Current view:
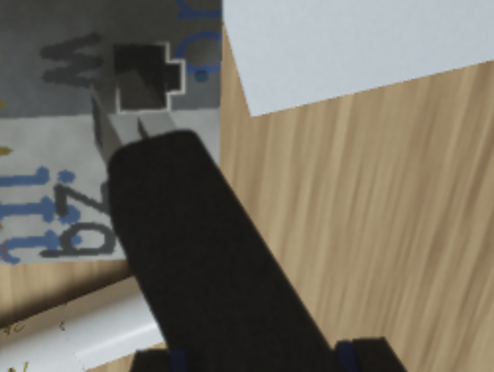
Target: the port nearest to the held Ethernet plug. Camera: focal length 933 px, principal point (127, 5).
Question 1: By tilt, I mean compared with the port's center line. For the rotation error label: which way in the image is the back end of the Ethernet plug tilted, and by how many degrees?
Right, 18°
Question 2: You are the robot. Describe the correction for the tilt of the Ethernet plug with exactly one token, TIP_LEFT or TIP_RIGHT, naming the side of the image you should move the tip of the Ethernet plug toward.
TIP_RIGHT
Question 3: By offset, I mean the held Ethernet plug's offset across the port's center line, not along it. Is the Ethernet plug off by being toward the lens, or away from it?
Away from the lens, 0.7 mm.
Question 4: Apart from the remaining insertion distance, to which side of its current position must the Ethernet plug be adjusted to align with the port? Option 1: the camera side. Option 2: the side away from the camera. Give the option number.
1
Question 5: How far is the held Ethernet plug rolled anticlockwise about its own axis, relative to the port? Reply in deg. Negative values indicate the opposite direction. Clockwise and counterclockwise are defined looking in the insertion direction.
0
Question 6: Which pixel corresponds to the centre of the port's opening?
(142, 78)
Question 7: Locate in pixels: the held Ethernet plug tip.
(114, 106)
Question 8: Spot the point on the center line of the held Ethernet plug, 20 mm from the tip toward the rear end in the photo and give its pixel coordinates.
(167, 206)
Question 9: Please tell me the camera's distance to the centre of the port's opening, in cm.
13.5 cm
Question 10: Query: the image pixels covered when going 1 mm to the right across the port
6.9
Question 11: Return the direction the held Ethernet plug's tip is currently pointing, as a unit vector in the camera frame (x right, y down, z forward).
[-0.34, -0.53, 0.77]
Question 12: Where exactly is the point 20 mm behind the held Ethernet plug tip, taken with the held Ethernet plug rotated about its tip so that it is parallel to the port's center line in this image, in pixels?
(117, 213)
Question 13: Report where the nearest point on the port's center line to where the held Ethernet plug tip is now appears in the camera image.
(143, 101)
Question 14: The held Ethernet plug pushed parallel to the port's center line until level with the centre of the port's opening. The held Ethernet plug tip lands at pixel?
(113, 84)
